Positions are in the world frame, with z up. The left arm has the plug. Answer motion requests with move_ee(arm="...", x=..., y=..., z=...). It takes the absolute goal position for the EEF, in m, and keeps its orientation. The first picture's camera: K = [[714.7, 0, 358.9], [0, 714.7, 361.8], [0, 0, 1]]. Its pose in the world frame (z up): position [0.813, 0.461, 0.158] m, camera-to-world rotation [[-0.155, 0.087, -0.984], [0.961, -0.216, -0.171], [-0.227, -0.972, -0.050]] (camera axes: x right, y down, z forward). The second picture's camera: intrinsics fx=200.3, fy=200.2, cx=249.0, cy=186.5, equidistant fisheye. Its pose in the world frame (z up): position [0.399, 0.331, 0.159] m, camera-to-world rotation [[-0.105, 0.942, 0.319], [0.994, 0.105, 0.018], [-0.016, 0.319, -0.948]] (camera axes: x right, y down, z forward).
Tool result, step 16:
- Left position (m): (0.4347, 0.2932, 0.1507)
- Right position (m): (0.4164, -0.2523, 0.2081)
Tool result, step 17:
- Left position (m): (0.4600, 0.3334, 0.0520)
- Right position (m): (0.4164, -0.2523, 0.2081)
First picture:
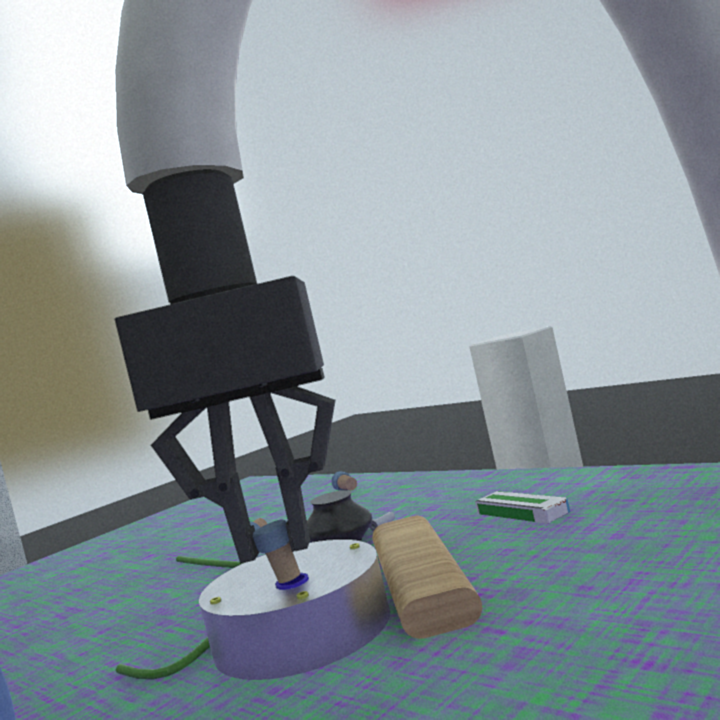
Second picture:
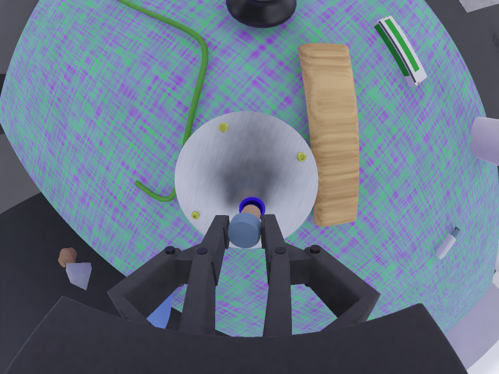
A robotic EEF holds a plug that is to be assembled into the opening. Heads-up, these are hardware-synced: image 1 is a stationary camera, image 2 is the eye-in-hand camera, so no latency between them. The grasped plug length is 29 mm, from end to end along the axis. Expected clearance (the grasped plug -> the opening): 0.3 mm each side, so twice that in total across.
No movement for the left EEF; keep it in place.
move_ee(arm="left", x=0.4600, y=0.3334, z=0.0520)
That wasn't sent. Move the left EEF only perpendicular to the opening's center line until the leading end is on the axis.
move_ee(arm="left", x=0.4586, y=0.3338, z=0.0520)
